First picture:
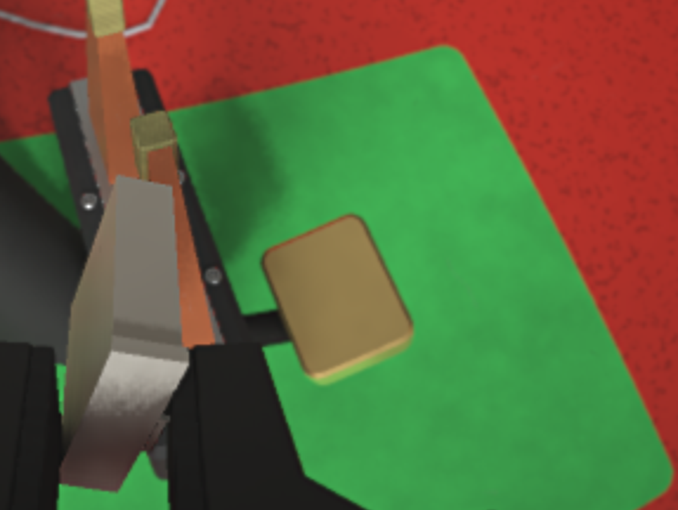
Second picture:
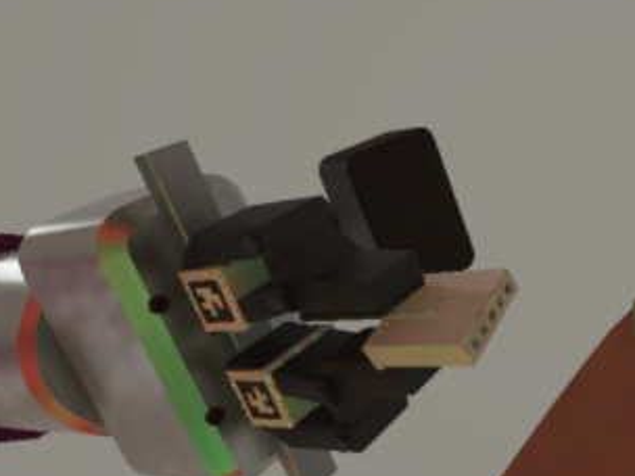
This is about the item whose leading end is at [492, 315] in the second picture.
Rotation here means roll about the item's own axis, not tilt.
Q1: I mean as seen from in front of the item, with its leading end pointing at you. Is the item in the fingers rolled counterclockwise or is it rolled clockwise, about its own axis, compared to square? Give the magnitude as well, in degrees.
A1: counterclockwise, 15°
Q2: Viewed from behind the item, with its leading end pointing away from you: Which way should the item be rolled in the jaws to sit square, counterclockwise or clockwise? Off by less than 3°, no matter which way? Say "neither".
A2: counterclockwise
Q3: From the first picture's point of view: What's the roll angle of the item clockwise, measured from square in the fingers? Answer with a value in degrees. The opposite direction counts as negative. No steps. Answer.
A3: 15
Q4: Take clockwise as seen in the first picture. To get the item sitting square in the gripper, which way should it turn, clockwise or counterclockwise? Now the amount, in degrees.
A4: counterclockwise, 15°
